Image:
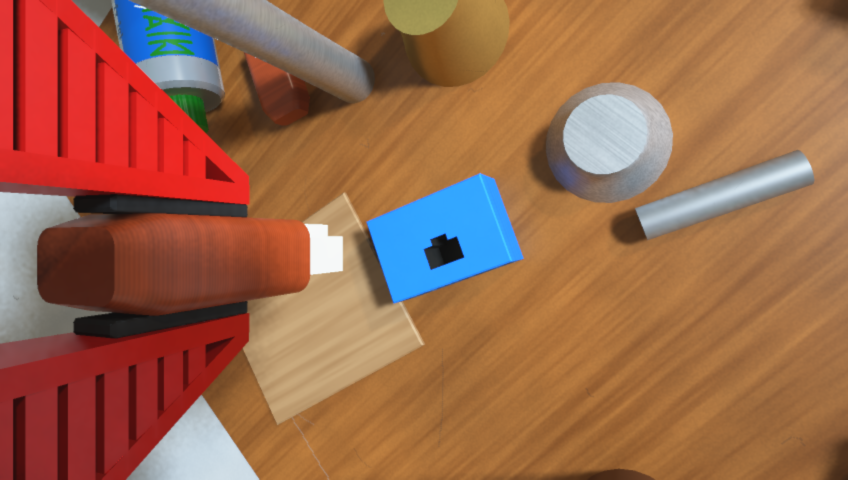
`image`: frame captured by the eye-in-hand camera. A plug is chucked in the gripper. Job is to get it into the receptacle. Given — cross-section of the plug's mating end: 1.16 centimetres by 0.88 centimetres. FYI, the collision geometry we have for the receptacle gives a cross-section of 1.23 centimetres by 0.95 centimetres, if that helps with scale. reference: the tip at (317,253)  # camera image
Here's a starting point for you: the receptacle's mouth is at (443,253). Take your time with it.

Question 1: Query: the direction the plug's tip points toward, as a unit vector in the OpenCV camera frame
[0.38, 0.00, 0.93]
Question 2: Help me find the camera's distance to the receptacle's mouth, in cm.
17.6 cm
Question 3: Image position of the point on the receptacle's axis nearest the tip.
(317,265)
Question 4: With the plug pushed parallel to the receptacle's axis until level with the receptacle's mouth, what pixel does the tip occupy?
(443,245)
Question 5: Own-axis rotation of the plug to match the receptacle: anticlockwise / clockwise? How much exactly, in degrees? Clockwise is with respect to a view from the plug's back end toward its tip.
anticlockwise, 20°
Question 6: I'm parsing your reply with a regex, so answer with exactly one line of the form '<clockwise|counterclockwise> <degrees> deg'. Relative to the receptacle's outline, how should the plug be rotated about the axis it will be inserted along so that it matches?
counterclockwise 20 deg
